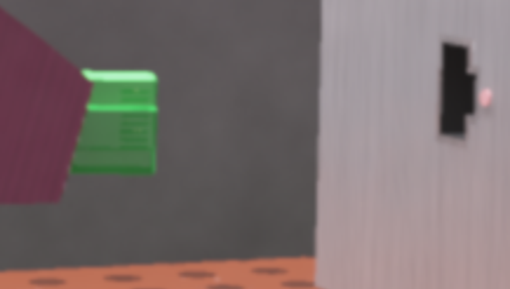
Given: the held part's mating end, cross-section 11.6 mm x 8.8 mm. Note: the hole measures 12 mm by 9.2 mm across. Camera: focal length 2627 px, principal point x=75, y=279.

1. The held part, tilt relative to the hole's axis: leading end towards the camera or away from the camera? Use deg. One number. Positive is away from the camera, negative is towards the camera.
-19

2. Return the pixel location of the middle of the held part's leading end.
x=154, y=124

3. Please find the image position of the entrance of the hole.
x=454, y=90

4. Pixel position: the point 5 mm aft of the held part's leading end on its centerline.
x=113, y=123

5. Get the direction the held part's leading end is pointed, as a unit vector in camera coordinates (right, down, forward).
[1.00, 0.02, 0.03]

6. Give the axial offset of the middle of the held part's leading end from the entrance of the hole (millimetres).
41

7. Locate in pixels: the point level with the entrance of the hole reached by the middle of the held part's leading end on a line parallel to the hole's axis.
x=453, y=113
